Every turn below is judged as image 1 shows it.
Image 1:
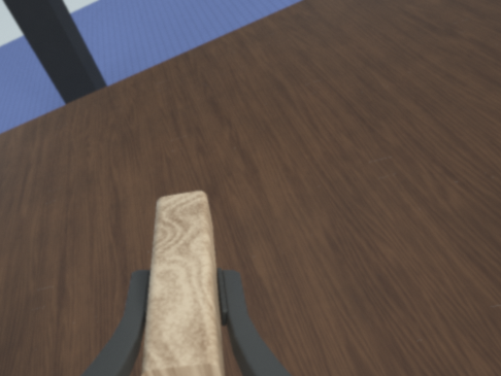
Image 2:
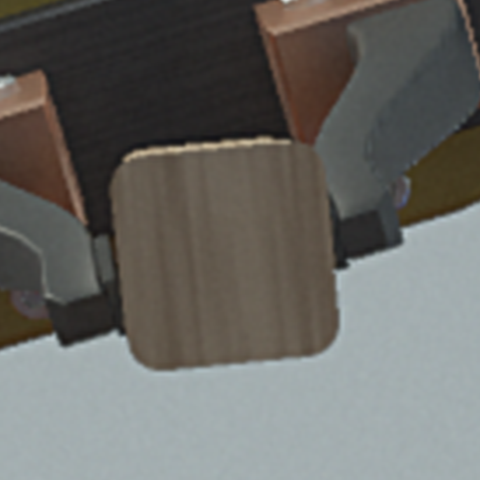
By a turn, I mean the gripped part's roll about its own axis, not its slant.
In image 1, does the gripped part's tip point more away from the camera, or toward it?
away

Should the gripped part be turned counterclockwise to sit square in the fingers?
no
